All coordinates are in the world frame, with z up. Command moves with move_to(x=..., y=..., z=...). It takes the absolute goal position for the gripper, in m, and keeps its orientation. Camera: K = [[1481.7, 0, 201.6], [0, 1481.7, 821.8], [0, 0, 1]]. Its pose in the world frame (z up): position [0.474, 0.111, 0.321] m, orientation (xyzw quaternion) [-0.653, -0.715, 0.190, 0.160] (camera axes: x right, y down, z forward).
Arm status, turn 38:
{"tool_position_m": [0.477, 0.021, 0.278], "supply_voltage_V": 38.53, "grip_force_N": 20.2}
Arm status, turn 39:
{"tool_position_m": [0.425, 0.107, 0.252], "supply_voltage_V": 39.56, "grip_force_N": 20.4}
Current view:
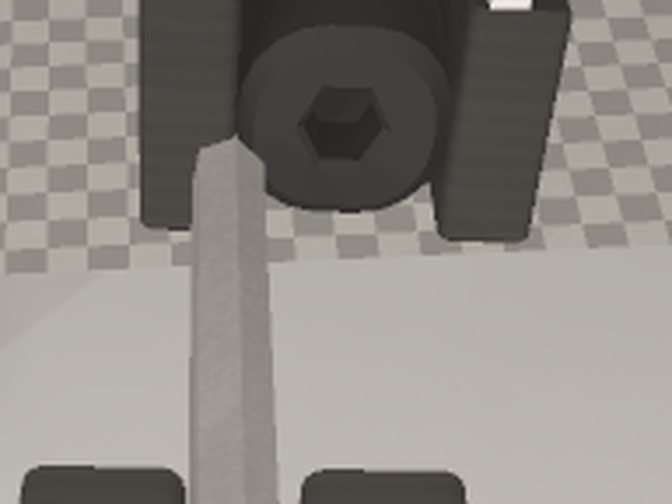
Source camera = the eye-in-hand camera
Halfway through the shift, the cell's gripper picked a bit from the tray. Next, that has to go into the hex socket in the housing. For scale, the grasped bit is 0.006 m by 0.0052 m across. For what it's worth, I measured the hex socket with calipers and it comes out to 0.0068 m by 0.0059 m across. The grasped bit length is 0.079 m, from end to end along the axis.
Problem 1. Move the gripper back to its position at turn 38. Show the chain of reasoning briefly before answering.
Now at [0.425, 0.107, 0.252]
Move by [0.052, -0.086, 0.026]
x: 0.425 + 0.052 = 0.477
y: 0.107 - 0.086 = 0.021
z: 0.252 + 0.026 = 0.278
Answer: move_to(x=0.477, y=0.021, z=0.278)

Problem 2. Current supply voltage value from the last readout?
39.56 V
